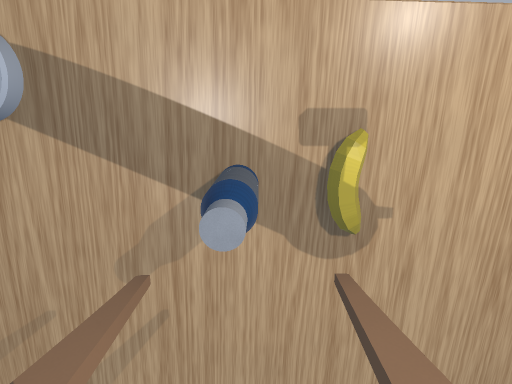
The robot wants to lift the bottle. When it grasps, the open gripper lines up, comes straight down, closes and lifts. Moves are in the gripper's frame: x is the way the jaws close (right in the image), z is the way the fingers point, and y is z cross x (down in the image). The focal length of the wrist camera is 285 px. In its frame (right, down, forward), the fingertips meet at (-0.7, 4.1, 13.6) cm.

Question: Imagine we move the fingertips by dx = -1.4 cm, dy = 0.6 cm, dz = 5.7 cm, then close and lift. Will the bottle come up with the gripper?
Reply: No.

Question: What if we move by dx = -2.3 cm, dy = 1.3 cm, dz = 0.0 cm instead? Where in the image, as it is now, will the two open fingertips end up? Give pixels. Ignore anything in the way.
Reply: (106, 302) and (285, 301)

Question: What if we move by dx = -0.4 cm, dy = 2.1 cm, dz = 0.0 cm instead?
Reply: (147, 317) and (324, 316)
